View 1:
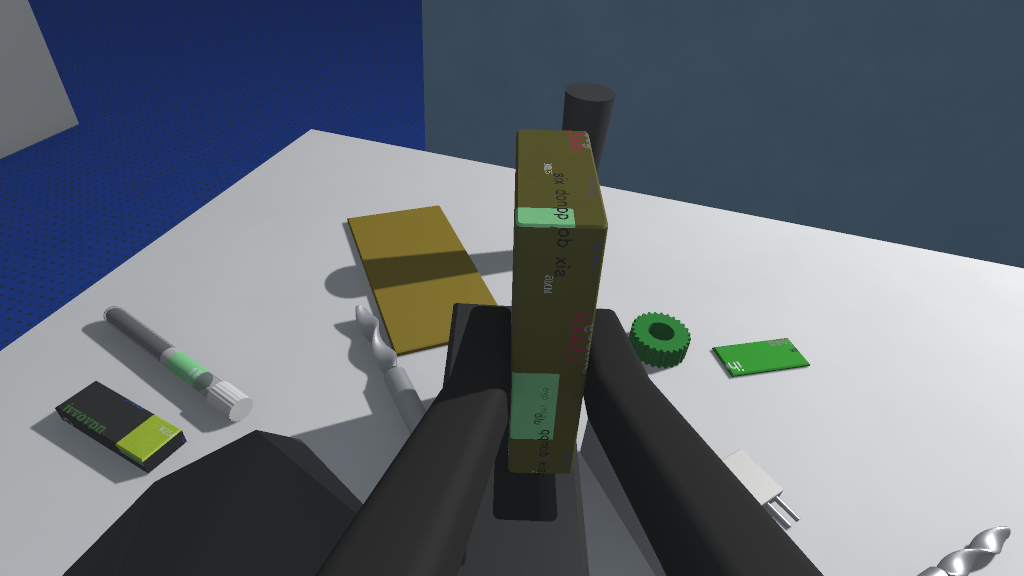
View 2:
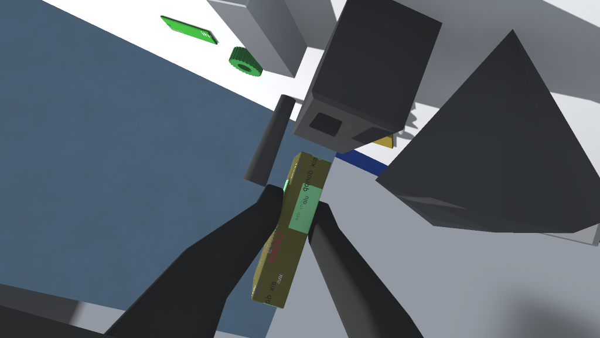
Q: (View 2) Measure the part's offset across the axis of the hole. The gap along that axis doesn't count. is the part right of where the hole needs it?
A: no
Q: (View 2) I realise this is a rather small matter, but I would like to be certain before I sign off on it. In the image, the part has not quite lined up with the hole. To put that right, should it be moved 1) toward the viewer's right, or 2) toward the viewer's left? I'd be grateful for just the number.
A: 1
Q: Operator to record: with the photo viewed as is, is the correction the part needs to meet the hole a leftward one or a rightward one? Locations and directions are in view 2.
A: Rightward
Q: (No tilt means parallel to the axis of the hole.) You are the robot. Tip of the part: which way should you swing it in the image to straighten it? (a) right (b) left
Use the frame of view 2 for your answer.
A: a
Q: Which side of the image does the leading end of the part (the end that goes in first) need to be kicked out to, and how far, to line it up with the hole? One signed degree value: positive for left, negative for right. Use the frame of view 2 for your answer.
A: -3°
